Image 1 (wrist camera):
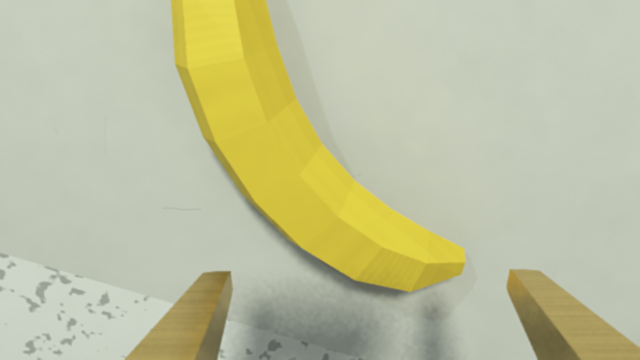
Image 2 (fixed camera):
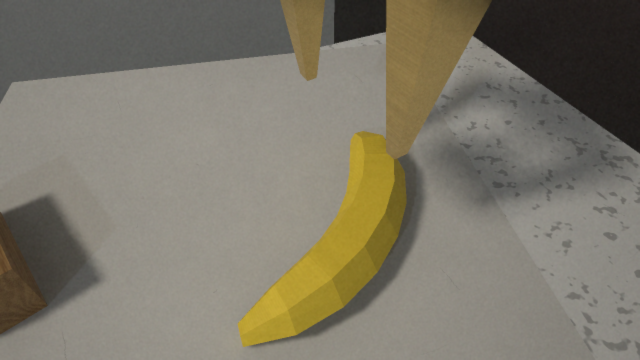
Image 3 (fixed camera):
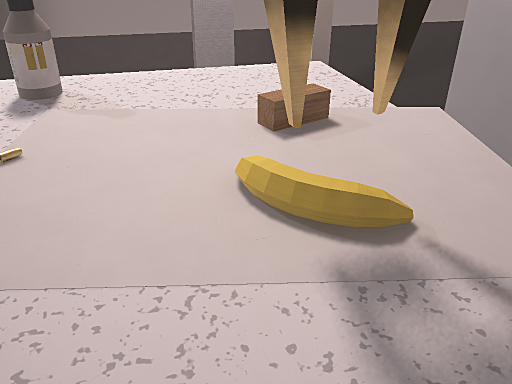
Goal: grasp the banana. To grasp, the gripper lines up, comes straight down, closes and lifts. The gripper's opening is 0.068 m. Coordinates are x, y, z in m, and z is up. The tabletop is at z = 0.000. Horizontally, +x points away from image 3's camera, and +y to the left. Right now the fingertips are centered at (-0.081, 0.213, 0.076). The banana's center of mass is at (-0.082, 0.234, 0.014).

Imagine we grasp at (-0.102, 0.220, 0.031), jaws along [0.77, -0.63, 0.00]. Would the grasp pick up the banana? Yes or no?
No
